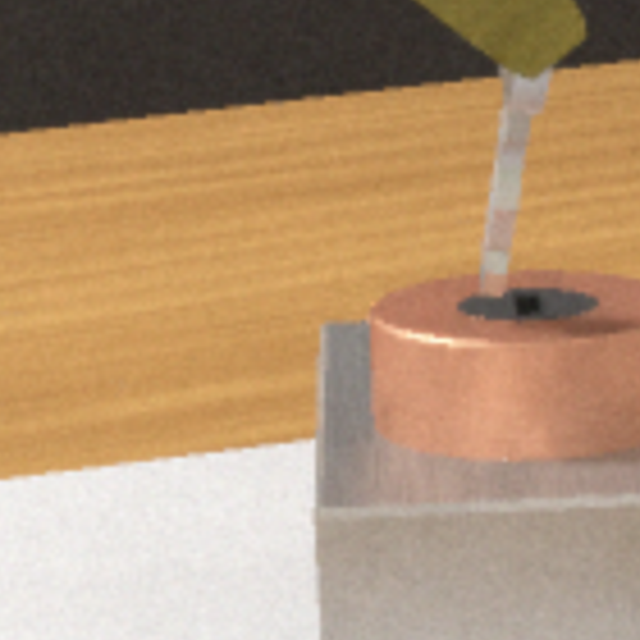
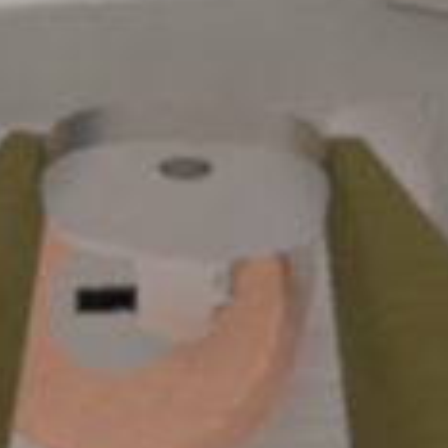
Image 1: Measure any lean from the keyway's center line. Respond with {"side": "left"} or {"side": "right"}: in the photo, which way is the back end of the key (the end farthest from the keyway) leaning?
{"side": "right"}

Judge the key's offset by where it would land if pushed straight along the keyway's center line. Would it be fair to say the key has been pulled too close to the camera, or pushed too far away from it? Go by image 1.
pulled

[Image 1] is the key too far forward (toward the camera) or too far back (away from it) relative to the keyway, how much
too far forward, 7 mm

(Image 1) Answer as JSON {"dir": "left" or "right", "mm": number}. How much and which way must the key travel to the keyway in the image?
{"dir": "right", "mm": 3}

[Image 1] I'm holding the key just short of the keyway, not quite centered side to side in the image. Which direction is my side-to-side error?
Leftward.

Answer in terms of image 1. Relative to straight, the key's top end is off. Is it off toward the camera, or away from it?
toward

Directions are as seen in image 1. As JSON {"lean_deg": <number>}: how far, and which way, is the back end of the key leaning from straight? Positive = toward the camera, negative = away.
{"lean_deg": 12}

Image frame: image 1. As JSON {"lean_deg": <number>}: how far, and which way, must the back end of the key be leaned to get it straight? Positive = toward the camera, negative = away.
{"lean_deg": -12}
